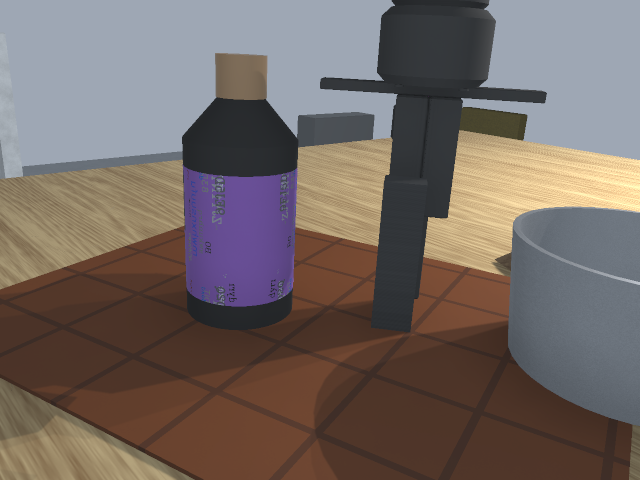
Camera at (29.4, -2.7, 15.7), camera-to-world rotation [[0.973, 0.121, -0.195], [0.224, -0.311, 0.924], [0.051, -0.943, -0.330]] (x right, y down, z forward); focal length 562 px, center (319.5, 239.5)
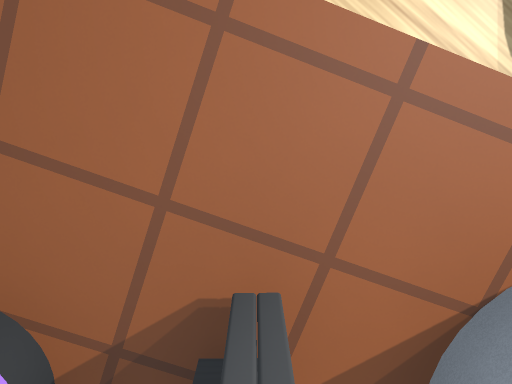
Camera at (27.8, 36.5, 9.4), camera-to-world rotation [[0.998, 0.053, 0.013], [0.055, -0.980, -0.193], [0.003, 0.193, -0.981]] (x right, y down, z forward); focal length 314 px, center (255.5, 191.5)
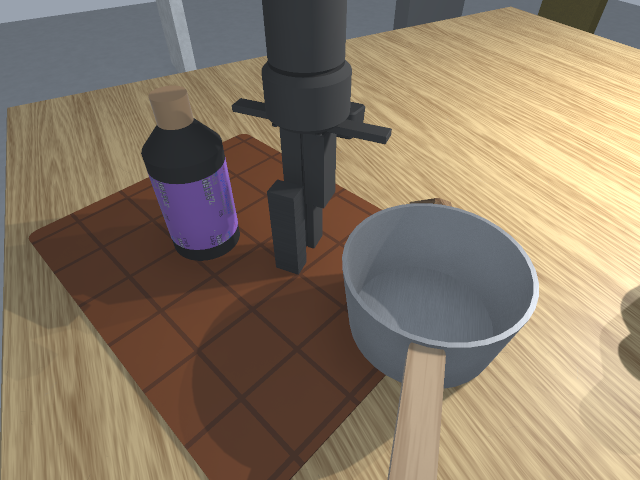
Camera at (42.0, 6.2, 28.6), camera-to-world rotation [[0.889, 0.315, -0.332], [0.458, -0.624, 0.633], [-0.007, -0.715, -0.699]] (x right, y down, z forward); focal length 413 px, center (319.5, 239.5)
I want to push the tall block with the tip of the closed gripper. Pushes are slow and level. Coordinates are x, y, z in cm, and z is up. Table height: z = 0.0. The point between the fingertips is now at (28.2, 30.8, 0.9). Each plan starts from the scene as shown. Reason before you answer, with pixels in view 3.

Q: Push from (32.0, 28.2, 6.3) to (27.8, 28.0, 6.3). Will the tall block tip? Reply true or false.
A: Center of mass: (288, 230)
Path: (337, 228) to (290, 214)
The push is 6.3 cm up, and the edge of the base is 1.2 cm past the center of mass.
Tipping takes table friction over about 0.2, and most tables have more.
Answer: true

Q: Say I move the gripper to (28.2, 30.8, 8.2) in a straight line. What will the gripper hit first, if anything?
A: Path of the gripper's tip: (311, 240) to (309, 177)
Height above the table: 0.9 cm to 8.2 cm
Nothing is in the way.
Answer: Nothing

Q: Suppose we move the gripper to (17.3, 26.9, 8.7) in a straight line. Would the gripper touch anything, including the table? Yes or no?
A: Path of the gripper's tip: (311, 240) to (175, 163)
Height above the table: 0.9 cm to 8.7 cm
After 3.1 cm, a finger hits the tall block at (292, 189).
Answer: Yes
